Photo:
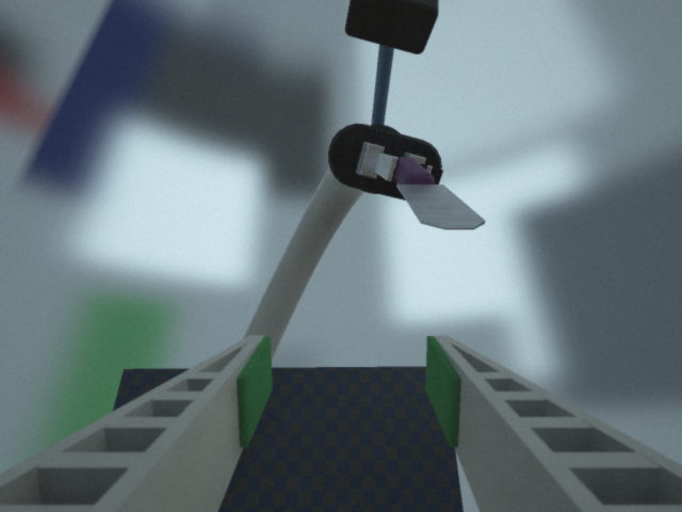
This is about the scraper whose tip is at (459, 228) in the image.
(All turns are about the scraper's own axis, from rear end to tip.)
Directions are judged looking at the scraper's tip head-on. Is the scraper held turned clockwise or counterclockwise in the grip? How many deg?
Counterclockwise, 14°

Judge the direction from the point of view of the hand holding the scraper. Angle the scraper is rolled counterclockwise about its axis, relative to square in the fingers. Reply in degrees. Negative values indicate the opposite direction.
-14

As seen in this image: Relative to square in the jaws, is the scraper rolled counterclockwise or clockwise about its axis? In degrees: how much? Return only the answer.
Counterclockwise, 14°
